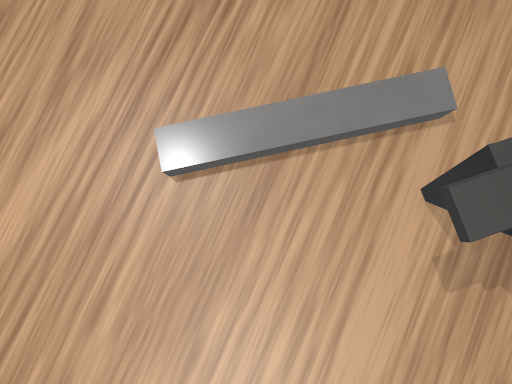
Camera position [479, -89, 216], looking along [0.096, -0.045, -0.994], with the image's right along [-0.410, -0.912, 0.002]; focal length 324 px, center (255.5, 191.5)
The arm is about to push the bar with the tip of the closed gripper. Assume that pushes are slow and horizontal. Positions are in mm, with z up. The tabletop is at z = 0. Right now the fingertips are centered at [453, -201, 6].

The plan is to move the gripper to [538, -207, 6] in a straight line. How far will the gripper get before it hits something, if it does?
About 42 mm
